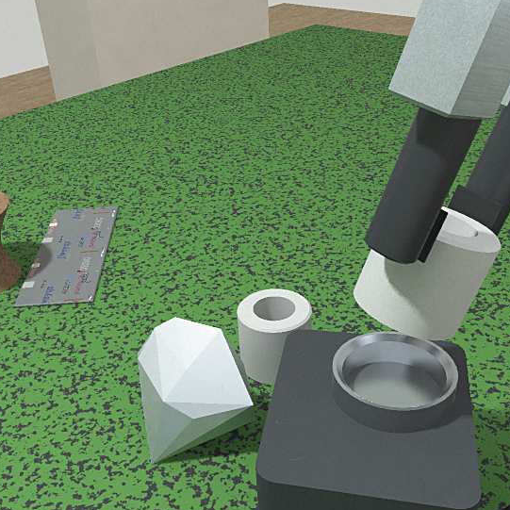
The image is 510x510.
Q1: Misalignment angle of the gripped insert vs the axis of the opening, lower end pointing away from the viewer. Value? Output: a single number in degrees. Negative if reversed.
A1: -11

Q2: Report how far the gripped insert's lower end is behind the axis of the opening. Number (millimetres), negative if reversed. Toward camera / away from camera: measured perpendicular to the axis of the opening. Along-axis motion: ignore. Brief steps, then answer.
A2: Lower end at (404, 309), opening at (393, 367)
Gap along the axis ≈ 24.4 mm
Pushed straight in, it lands at (397, 369)
Its miss has a component of 0.9 px toward the viewer
Scale that way ≈ 1.94 px/mm
Offset = 0.9 / 1.94 = 0.5 mm
So: -0.5

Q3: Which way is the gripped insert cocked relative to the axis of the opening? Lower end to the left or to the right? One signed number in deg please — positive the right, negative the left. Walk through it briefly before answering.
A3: Lower end at (404, 309)
30 mm back along its center line: (445, 222)
If it were straight, that would be at (413, 223)
The difference has a component of 32.7 px to the right
At about 3.67 px/mm, that's 32.7 / 3.67 = 8.9 mm
Its back end leans asin(8.9 / 30) = 17° that way, so its lower end points to the left
So: -17
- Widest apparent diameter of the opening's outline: 105 px
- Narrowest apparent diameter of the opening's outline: 65 px
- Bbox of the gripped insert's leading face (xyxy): [353, 282, 455, 340]
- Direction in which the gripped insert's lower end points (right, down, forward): [-0.25, 0.84, 0.47]
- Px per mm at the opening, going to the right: 3.1
